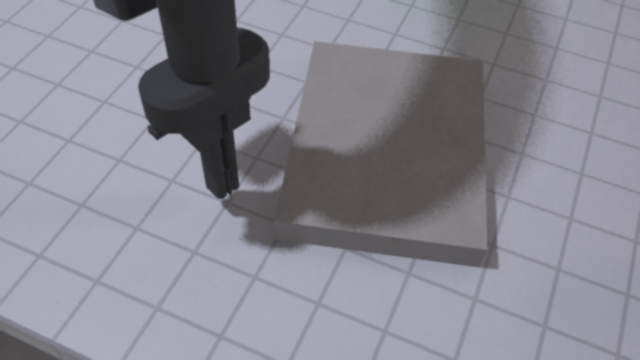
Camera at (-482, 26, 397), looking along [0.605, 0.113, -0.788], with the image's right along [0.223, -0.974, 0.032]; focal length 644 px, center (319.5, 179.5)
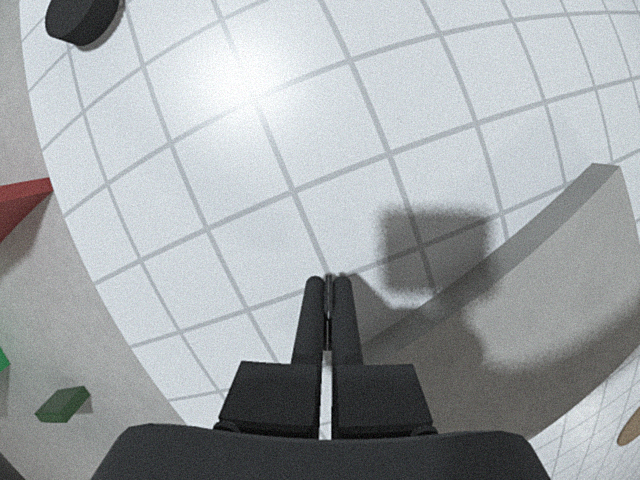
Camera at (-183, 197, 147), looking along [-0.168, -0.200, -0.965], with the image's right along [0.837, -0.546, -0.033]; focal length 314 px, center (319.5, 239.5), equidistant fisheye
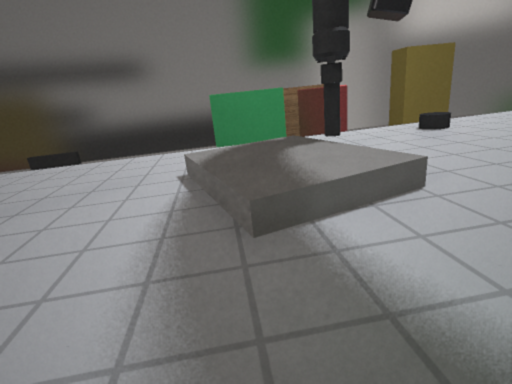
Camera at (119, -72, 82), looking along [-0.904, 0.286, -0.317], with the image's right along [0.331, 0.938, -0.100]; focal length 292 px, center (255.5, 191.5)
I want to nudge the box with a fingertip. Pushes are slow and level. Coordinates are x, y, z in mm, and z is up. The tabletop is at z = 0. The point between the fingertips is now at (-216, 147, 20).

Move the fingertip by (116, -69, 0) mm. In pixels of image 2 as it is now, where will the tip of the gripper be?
(573, 277)

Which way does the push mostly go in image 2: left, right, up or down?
right

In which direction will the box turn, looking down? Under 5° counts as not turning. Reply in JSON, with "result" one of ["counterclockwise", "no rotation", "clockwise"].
{"result": "clockwise"}

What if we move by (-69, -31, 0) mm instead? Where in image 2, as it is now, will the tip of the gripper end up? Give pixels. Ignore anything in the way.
(251, 395)

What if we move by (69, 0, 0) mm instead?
(462, 213)

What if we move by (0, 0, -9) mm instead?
(328, 286)

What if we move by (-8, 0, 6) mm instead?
(313, 310)

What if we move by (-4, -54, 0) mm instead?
(378, 377)
